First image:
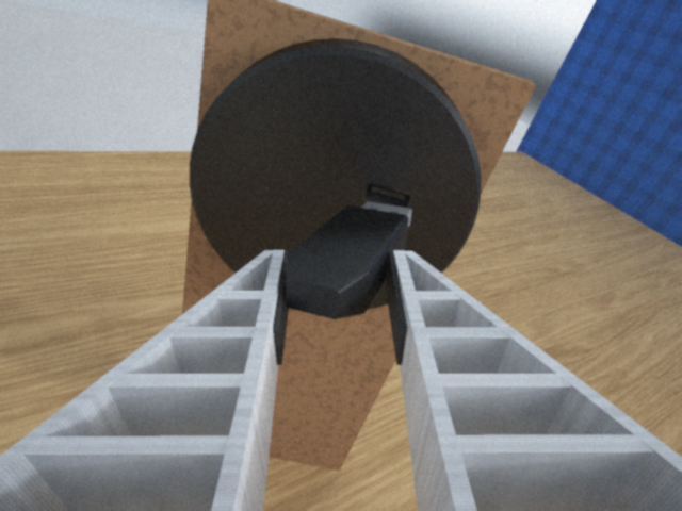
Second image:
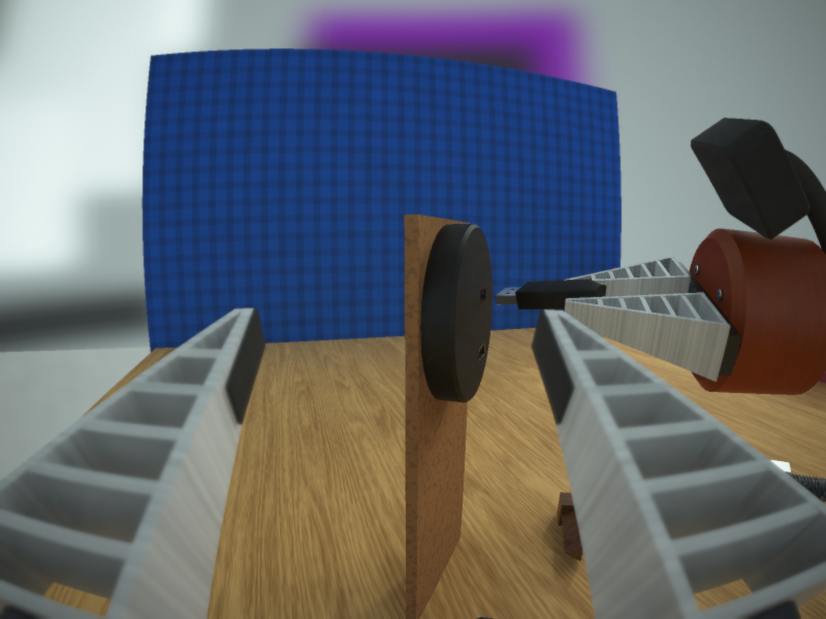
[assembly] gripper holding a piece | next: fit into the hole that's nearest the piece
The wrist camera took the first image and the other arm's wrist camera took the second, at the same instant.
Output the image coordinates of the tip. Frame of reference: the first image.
[388, 213]

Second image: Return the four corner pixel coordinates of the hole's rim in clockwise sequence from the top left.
[480, 291], [485, 288], [485, 298], [480, 301]

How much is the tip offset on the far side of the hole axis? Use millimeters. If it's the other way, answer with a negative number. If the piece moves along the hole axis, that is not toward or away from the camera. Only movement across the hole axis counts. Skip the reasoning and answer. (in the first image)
0

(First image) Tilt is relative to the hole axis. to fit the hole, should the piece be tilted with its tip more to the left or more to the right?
left

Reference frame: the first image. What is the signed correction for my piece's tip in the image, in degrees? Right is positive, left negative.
-16°

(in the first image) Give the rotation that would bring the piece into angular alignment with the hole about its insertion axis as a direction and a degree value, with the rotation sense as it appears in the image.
clockwise 14 deg

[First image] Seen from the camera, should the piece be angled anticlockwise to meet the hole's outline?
No

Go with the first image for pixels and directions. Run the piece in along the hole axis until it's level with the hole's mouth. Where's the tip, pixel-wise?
[387, 197]

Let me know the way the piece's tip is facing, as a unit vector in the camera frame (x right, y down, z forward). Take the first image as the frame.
[0.35, -0.37, 0.86]

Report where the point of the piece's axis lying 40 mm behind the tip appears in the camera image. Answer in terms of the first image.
[332, 275]

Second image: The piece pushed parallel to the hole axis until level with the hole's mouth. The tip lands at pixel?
[483, 295]

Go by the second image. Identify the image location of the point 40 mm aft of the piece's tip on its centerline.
[578, 293]

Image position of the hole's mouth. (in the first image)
[387, 197]

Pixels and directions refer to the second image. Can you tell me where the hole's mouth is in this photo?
[483, 295]

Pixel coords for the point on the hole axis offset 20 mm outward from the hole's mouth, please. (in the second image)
[523, 296]

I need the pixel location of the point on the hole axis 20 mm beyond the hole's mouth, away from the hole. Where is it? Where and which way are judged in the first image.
[390, 235]

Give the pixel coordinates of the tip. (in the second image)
[500, 296]

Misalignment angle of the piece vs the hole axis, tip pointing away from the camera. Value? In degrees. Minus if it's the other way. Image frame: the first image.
13

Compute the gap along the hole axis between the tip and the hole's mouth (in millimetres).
9 mm

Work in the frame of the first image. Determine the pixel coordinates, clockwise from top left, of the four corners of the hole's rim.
[368, 183], [411, 195], [405, 210], [363, 198]
